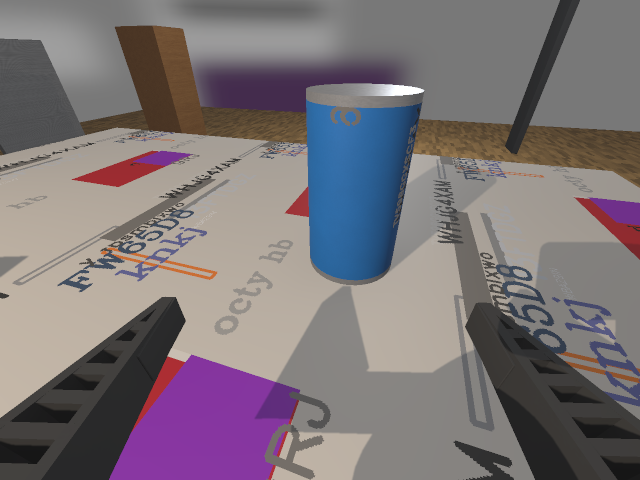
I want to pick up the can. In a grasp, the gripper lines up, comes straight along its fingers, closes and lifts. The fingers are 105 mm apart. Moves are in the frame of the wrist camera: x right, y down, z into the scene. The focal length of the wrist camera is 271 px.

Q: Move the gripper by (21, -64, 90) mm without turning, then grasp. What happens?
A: It's held firmly, and lifts cleanly.
